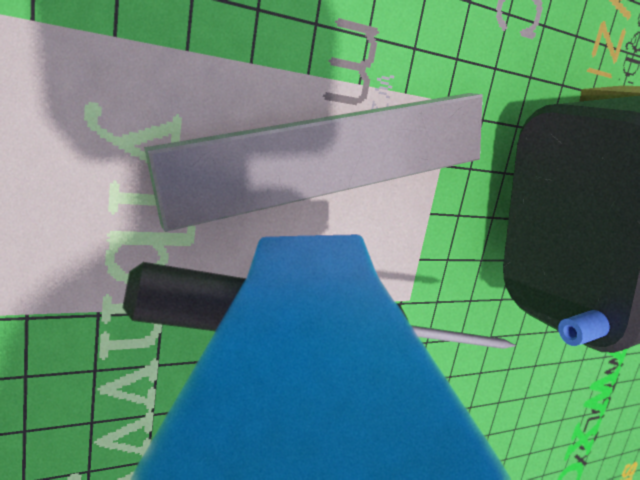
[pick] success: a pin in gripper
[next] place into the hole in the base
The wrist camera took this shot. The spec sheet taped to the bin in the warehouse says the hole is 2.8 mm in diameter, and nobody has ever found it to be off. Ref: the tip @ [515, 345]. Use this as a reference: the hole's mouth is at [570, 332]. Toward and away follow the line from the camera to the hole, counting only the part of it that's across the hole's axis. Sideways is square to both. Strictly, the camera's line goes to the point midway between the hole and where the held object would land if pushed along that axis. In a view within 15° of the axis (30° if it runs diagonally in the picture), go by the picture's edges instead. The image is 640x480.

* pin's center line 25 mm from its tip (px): [418, 331]
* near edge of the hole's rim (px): [574, 331]
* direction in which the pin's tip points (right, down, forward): [0.93, 0.18, 0.32]
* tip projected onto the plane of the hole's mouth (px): [563, 328]
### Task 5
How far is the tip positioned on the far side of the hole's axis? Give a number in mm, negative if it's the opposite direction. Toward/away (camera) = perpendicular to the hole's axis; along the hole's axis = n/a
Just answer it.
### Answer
1.3
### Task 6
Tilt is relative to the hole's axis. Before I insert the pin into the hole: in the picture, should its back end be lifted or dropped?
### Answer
Dropped
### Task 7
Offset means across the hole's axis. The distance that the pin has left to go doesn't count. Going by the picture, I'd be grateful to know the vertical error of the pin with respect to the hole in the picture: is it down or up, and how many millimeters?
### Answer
Up, 1.3 mm
